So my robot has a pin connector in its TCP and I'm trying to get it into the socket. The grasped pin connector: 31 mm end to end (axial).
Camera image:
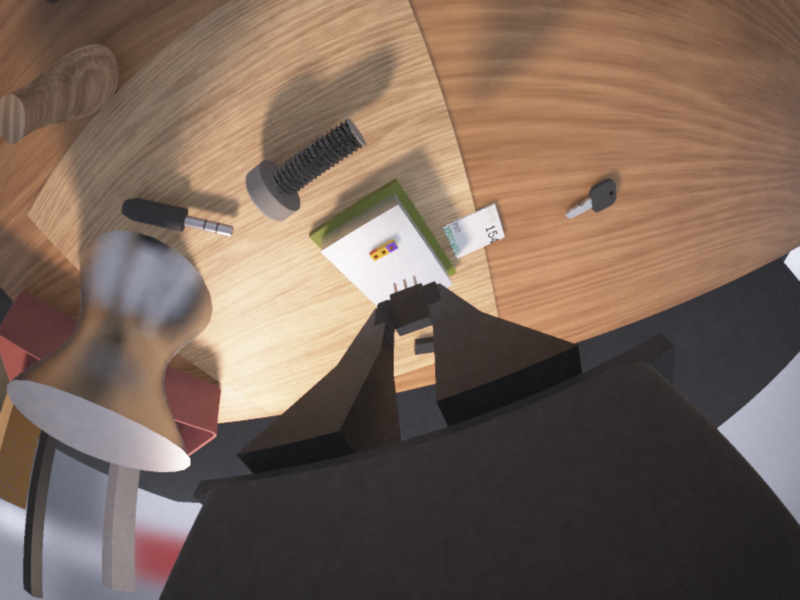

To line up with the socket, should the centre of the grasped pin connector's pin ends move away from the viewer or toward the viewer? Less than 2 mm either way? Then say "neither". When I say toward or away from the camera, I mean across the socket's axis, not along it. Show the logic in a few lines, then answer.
Tip at (404, 280), socket at (383, 252)
Gap along the axis ≈ 25.1 mm
Pushed straight in, it lands at (396, 249)
Its miss has a component of 0.3 px toward the viewer
Scale that way ≈ 1.41 px/mm
Offset = 0.3 / 1.41 = 0.2 mm
Final answer: neither
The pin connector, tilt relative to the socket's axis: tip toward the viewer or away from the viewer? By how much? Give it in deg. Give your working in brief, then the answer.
If it were straight, the pin connector would be seen about 45° from end-on
It's seen about 41° from end-on
Its rear end leans 45 - 41 = 4° toward the viewer, so its tip points away from the viewer
Final answer: Away, 4°
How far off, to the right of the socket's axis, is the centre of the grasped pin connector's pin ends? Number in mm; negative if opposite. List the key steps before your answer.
Tip at (404, 280), socket at (383, 252)
Gap along the axis ≈ 25.1 mm
Pushed straight in, it lands at (396, 249)
Its miss has a component of 12.6 px to the right
Scale that way ≈ 1.82 px/mm
Offset = 12.6 / 1.82 = 6.9 mm
Final answer: 6.9
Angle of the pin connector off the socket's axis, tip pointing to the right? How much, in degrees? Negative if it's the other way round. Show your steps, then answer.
Tip at (404, 280)
30 mm back along its center line: (414, 324)
If it were straight, that would be at (417, 327)
The difference has a component of 1.9 px to the left
At about 2.32 px/mm, that's 1.9 / 2.32 = 0.8 mm
Its rear end leans asin(0.8 / 30) = 2° that way, so its tip points to the right
Final answer: 2
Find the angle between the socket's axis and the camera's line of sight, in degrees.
39°
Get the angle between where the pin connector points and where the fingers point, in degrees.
24°
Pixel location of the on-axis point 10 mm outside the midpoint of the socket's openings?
(386, 264)
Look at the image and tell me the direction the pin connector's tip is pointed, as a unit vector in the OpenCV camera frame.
[-0.13, -0.68, 0.72]
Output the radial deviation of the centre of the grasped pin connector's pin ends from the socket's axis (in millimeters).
6.9 mm
